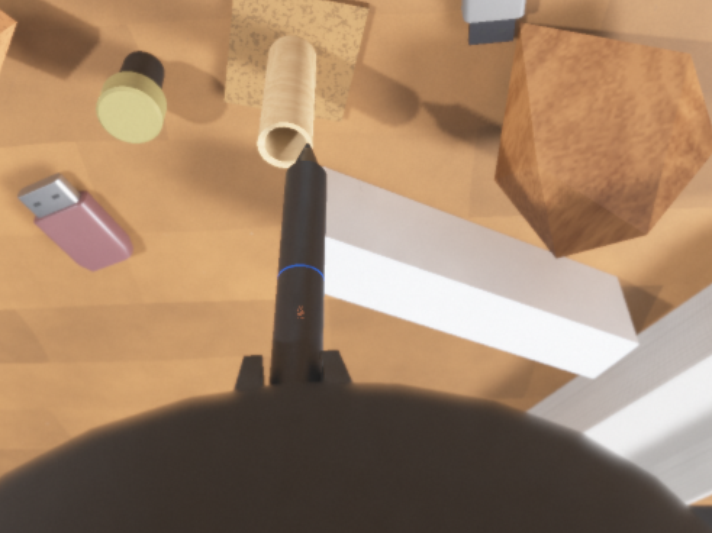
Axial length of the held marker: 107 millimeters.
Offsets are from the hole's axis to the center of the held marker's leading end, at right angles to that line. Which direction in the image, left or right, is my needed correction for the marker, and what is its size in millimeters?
Left, 6.6 mm
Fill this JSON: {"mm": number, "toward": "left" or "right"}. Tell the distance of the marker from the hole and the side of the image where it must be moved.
{"mm": 6.6, "toward": "left"}
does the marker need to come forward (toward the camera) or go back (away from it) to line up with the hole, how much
back, 2.9 mm
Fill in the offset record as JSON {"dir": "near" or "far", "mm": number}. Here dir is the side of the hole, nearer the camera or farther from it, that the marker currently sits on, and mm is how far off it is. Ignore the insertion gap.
{"dir": "near", "mm": 2.9}
